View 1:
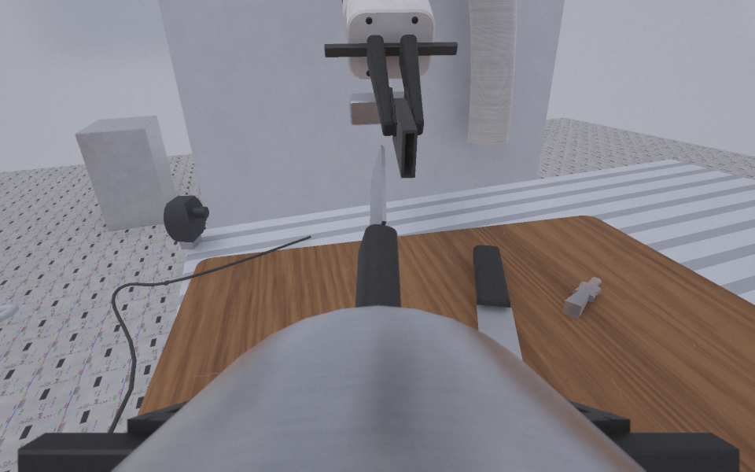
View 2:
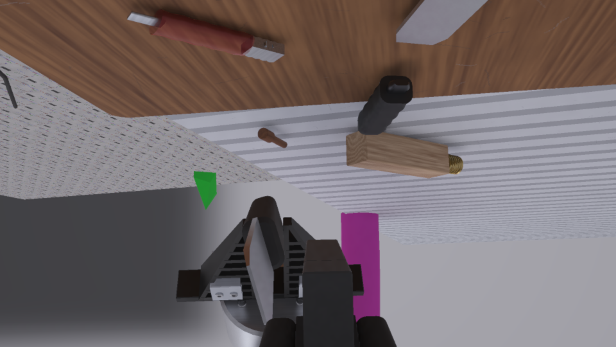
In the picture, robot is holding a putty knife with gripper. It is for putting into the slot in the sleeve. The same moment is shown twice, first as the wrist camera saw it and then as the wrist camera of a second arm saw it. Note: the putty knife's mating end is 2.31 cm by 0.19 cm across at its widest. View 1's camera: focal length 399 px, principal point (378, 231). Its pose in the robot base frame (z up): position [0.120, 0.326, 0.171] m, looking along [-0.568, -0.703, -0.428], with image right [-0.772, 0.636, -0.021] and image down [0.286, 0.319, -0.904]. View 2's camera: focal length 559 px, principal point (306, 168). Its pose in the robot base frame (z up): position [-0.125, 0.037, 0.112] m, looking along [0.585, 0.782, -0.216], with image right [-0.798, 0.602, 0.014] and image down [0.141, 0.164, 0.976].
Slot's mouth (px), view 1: (409, 155)
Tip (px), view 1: (377, 158)
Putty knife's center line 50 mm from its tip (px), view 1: (377, 213)
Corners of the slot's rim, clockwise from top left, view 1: (405, 133), (414, 133), (412, 175), (404, 175)
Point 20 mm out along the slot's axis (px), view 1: (413, 171)
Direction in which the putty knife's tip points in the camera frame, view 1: [0.00, -0.66, 0.75]
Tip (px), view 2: (256, 294)
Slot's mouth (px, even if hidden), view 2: (323, 295)
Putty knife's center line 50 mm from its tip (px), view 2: (261, 255)
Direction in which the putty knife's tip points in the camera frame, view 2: [0.05, 0.06, -1.00]
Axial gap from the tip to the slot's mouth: 3.4 mm
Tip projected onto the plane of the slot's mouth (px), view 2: (255, 297)
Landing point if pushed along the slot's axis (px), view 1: (377, 155)
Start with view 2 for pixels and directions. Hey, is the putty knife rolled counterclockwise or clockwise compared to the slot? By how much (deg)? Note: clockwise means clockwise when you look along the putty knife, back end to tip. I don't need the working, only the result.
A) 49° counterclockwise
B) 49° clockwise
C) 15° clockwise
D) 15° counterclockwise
C
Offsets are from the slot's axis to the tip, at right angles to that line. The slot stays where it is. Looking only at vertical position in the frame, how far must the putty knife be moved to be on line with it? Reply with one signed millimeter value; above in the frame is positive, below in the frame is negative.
+0.6 mm
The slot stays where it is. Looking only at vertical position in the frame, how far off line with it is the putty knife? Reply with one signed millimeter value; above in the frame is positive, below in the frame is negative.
-0.6 mm
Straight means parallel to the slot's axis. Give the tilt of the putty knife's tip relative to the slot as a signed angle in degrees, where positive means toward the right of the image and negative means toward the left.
+4°
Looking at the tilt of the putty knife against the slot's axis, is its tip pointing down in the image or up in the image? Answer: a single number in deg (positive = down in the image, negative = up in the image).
5
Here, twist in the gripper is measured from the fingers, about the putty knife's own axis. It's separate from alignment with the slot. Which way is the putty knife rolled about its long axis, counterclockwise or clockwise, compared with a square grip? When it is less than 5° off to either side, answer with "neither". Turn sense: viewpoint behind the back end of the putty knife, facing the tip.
Clockwise
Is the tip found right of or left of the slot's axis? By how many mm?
Left, 18.2 mm
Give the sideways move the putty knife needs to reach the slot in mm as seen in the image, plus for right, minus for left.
+18.2 mm
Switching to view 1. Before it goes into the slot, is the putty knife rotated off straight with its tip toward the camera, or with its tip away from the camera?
It's rotated with its tip toward the camera.
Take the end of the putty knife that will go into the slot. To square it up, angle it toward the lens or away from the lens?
Away from the lens
